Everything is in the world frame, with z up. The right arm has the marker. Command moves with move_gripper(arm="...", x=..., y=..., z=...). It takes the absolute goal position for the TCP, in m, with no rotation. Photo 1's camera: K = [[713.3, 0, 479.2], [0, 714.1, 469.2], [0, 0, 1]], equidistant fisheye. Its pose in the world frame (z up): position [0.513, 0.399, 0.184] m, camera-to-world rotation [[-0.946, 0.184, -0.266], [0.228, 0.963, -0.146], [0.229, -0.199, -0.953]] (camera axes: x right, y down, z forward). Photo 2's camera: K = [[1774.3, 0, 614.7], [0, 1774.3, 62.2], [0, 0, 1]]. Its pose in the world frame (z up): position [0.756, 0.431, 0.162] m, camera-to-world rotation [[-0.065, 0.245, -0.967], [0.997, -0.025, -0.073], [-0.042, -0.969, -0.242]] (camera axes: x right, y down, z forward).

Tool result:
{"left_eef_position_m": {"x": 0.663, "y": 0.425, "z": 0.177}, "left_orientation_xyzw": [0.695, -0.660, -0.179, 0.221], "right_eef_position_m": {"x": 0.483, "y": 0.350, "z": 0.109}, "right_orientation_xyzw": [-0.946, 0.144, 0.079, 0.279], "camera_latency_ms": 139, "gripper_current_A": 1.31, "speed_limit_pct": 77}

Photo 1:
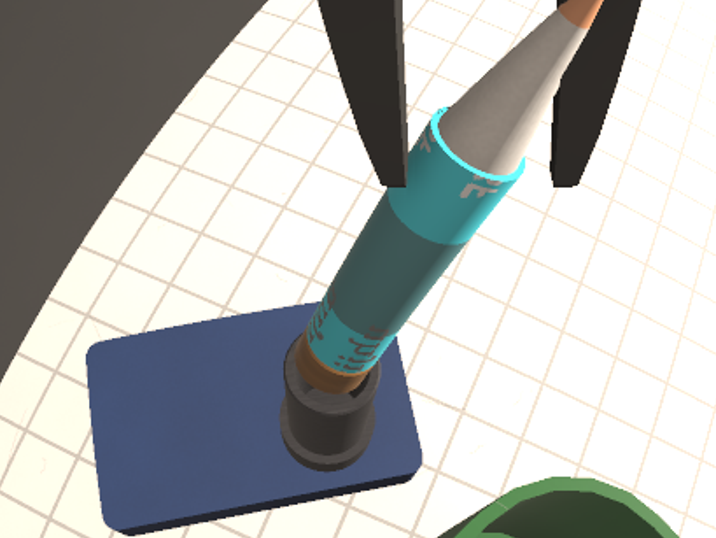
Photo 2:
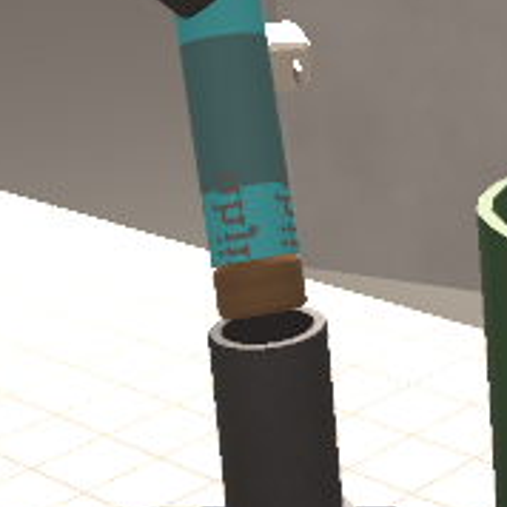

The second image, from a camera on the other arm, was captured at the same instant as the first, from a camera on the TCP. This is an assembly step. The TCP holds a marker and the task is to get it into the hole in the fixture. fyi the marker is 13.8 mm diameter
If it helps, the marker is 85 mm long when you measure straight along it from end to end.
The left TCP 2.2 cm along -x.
move_gripper(arm="left", x=0.641, y=0.425, z=0.177)
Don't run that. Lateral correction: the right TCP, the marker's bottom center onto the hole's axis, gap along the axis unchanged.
move_gripper(arm="right", x=0.482, y=0.350, z=0.109)
